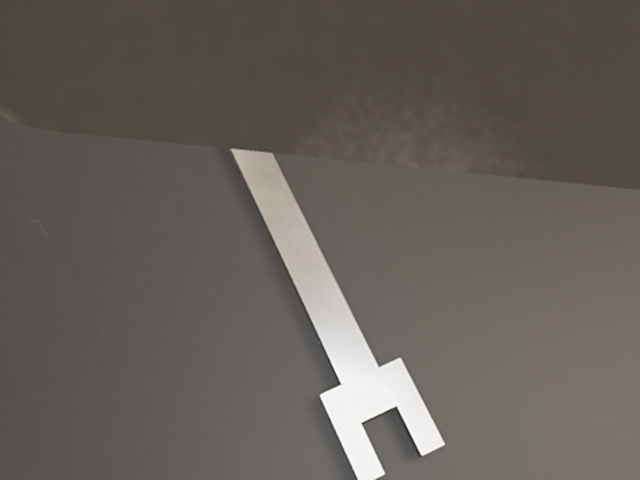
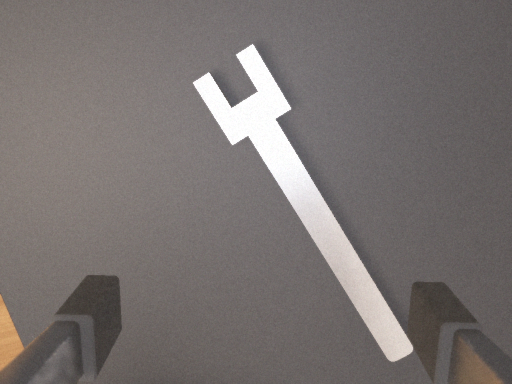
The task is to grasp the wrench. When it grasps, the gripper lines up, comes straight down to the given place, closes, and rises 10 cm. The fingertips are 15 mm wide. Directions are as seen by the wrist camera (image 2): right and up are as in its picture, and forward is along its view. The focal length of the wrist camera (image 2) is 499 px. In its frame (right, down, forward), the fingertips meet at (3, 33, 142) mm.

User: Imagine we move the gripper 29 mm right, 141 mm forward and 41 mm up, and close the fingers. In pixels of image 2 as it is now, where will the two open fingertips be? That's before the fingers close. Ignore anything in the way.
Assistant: (239, 175) and (383, 178)

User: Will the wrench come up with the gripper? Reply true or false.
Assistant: true

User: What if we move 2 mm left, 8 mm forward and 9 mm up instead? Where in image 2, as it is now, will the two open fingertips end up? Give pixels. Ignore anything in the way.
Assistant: (121, 269) and (394, 274)

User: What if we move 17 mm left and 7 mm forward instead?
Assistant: (71, 298) and (346, 304)
